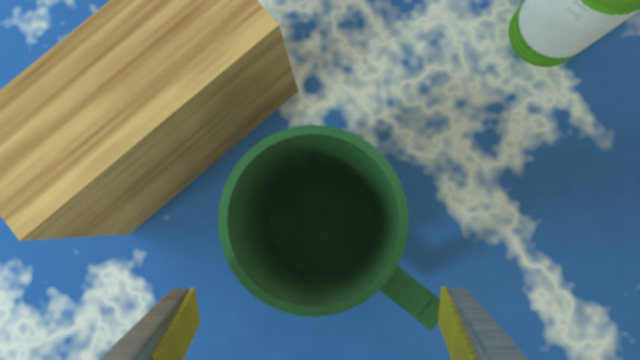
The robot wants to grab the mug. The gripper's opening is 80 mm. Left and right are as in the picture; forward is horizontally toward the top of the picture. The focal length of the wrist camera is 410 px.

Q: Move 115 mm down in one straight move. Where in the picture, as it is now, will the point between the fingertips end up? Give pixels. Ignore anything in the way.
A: (325, 266)

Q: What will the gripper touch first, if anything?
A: The mug
